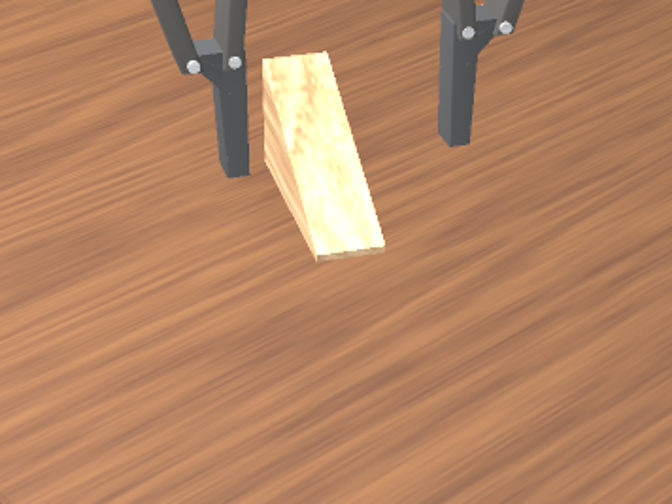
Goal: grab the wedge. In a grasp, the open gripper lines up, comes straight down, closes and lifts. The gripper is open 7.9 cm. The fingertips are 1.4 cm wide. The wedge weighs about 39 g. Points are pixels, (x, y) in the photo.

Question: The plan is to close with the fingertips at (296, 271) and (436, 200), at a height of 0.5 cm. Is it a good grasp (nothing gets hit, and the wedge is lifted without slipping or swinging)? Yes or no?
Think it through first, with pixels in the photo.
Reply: Way in: clear.
The fingers overlap it by 0.6 cm from their tips.
They meet a corner or a slope.
That's too steep for friction to hold.
Answer: No
